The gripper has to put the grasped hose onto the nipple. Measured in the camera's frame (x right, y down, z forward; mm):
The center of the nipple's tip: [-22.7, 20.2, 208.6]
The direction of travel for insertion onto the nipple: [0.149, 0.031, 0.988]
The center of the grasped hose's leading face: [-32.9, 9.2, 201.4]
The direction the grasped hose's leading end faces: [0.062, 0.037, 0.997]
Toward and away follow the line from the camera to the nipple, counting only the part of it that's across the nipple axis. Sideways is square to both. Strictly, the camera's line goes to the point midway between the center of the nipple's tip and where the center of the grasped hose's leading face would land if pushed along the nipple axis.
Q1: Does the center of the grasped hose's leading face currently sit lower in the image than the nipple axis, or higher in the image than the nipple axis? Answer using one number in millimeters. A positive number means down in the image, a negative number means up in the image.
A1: -12
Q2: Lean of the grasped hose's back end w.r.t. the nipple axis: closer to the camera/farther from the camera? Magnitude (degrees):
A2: closer, 5 deg
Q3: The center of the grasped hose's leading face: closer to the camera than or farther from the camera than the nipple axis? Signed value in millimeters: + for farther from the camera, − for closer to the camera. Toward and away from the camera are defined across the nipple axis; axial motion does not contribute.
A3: +7
